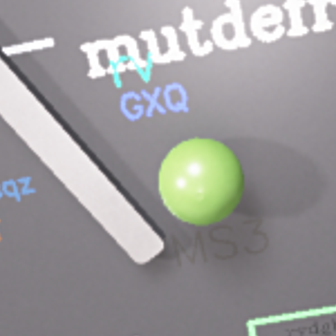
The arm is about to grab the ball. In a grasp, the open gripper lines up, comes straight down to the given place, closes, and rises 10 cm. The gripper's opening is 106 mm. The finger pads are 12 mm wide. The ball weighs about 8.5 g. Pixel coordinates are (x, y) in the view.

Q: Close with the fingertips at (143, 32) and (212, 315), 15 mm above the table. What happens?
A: It's held firmly, and lifts cleanly.
